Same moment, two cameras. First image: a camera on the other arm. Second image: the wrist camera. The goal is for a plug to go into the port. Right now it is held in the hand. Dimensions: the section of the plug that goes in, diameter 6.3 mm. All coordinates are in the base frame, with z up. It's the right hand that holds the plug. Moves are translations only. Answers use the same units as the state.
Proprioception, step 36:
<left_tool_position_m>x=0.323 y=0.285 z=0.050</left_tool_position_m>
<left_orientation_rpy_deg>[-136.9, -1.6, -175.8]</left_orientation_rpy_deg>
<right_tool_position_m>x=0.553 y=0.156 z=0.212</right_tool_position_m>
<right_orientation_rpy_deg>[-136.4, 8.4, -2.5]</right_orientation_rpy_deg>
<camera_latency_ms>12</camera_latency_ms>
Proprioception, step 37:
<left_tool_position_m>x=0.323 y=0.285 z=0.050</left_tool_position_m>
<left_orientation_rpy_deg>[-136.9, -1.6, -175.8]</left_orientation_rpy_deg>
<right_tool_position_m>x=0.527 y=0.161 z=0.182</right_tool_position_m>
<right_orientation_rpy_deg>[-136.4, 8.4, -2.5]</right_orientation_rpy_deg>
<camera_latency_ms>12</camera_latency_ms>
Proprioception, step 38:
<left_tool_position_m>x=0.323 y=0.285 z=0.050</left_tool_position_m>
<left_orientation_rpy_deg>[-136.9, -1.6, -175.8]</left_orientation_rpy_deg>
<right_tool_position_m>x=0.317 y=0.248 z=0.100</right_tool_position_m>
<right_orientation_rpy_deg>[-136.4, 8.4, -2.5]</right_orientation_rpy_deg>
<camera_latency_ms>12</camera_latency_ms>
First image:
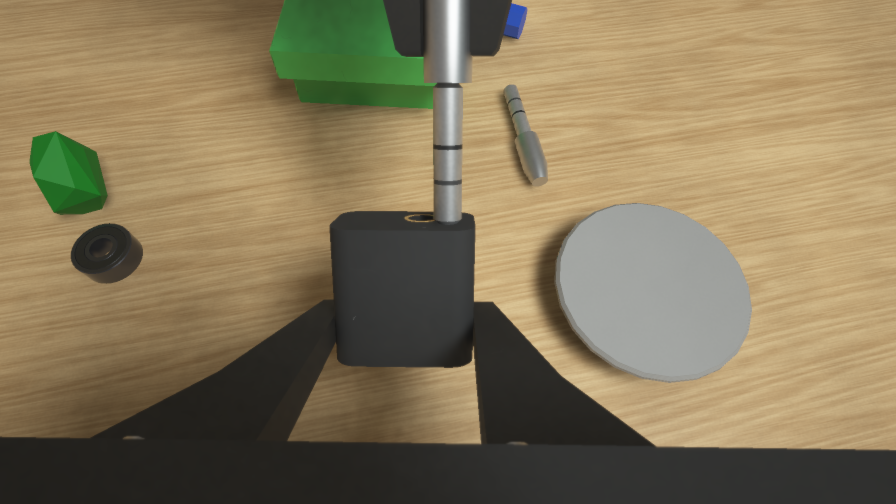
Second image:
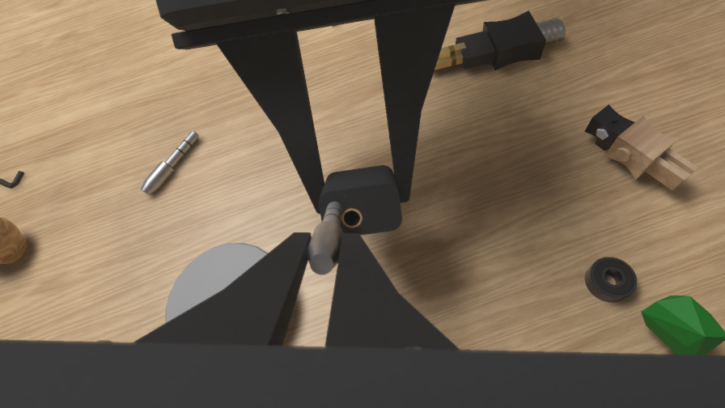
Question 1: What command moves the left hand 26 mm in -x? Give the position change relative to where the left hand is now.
x=-0.026 y=0.000 z=0.000
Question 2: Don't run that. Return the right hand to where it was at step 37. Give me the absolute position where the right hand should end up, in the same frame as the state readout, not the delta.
x=0.527 y=0.161 z=0.182
